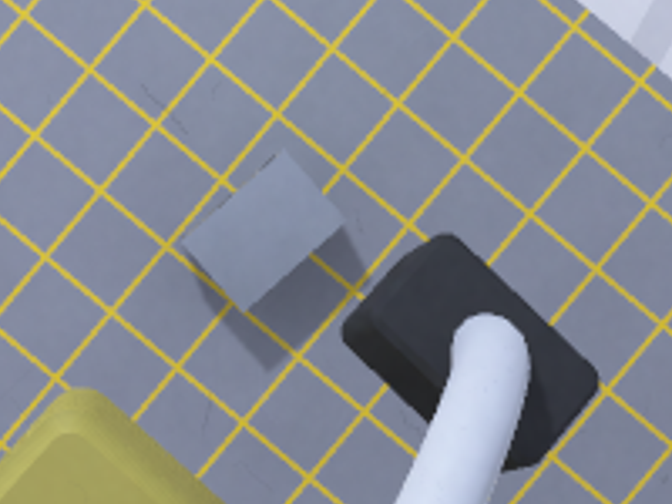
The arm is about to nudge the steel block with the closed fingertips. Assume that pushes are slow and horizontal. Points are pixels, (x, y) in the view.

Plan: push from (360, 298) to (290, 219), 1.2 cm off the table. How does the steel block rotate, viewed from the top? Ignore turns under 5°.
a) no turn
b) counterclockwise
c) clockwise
b
